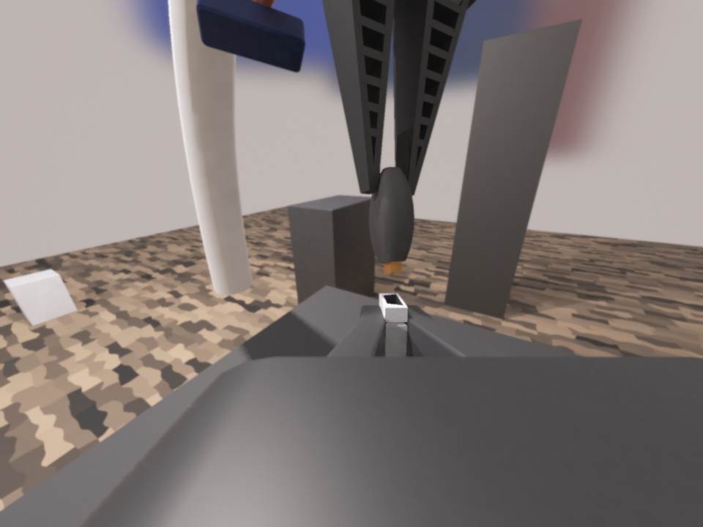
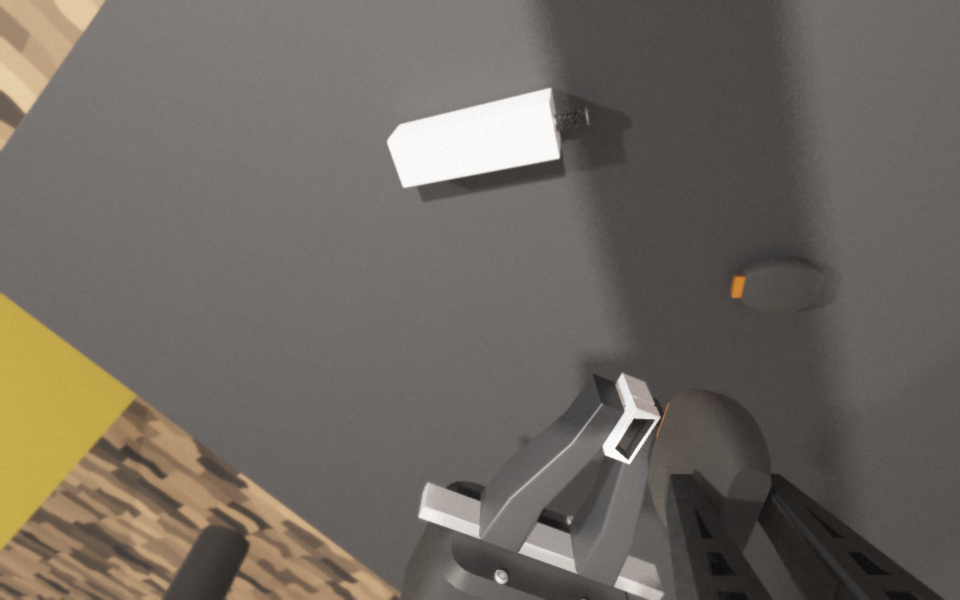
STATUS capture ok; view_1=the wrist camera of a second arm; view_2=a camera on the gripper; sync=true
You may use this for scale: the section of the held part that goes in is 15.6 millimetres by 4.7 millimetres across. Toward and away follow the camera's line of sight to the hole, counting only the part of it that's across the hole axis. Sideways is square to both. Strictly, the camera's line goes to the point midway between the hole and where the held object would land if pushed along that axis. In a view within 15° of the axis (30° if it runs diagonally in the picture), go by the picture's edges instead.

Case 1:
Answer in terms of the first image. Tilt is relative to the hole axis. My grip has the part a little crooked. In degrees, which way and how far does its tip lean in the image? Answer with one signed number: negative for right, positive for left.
-4.6°

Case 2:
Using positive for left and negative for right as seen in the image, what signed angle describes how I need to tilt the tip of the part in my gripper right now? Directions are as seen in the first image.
4.6°

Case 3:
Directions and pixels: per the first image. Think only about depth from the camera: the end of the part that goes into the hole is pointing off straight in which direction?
Toward the camera

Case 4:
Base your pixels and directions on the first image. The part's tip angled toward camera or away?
toward

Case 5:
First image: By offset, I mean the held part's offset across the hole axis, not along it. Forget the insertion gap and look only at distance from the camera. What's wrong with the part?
Too far from the camera.

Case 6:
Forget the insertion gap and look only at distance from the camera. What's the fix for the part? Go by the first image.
Move it toward the camera.
